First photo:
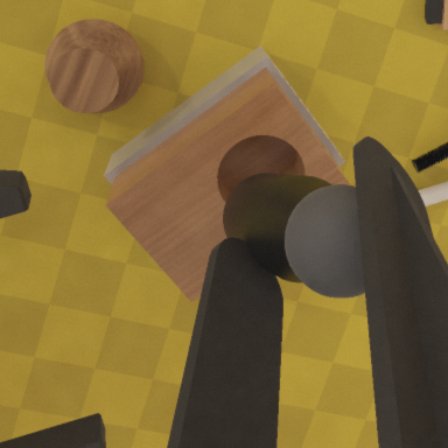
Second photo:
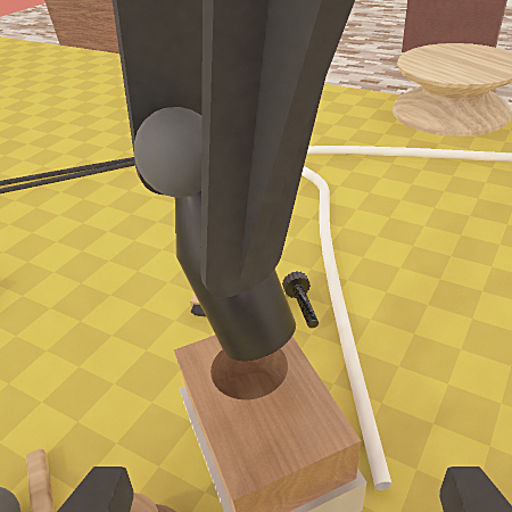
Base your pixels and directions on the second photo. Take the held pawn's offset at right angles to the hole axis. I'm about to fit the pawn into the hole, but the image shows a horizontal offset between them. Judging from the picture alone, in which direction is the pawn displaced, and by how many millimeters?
Right, 4.9 mm.
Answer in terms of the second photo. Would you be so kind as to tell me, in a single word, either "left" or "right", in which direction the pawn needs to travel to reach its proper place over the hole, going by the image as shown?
left
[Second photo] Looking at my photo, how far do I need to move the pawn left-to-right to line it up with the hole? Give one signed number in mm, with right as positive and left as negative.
-4.9 mm
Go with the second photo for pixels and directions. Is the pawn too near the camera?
Yes
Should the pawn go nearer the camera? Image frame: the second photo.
No
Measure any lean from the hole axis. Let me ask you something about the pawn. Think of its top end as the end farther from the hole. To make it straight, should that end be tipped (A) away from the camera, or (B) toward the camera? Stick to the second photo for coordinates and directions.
B
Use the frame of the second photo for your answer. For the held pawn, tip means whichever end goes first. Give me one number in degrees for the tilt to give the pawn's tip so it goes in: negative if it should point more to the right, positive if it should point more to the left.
+14°
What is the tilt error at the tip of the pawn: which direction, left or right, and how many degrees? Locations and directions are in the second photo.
Right, 14°
